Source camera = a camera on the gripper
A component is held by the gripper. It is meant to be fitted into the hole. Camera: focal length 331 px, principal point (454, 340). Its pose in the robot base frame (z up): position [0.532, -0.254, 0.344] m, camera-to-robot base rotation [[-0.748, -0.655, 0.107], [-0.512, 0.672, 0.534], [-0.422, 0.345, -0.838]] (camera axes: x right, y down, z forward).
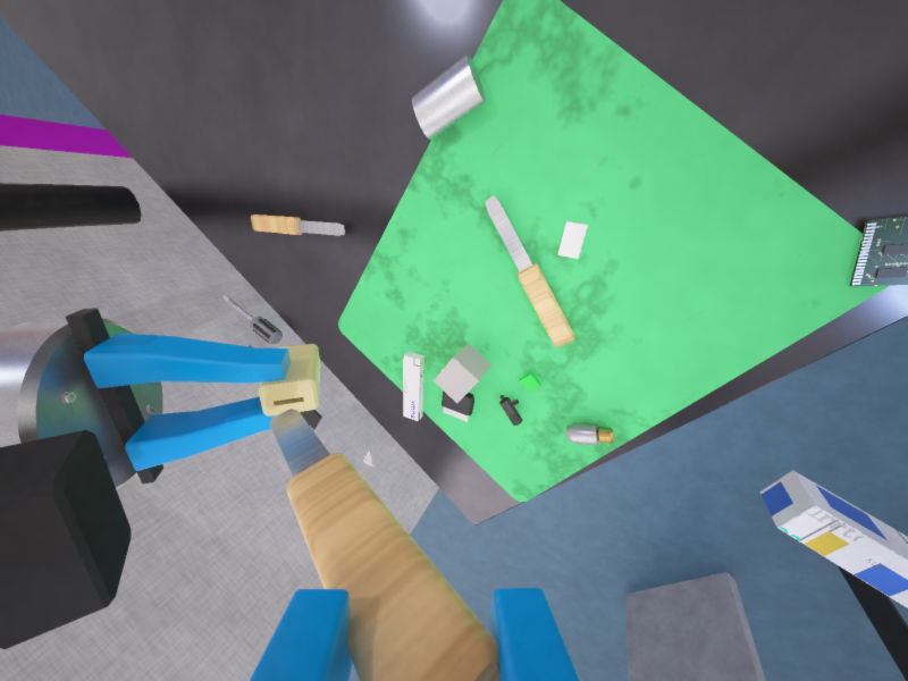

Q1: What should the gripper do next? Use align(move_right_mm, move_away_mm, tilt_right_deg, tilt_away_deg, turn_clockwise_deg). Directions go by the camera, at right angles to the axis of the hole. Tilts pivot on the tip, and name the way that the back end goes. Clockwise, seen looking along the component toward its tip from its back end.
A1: align(2.0, -2.6, -12, 18, 13)
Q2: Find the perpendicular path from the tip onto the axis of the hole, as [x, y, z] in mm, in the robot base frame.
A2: [-0.6, -2.6, -1.9]
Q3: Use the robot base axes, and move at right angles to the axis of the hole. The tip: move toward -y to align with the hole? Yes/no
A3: yes
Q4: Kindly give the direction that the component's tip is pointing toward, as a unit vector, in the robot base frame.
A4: [0.61, 0.64, -0.46]
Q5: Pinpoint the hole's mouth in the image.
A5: (288, 401)
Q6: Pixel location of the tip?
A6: (282, 413)
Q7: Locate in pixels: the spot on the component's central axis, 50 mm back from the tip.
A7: (305, 454)
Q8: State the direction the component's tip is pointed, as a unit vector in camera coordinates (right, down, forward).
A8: [-0.59, -0.13, 0.80]
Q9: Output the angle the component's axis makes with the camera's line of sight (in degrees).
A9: 20 degrees
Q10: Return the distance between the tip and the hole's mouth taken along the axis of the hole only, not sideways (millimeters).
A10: 7.5 mm
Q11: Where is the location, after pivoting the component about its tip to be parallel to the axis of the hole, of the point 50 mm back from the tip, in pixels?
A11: (265, 493)
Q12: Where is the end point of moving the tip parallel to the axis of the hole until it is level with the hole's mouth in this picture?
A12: (283, 405)
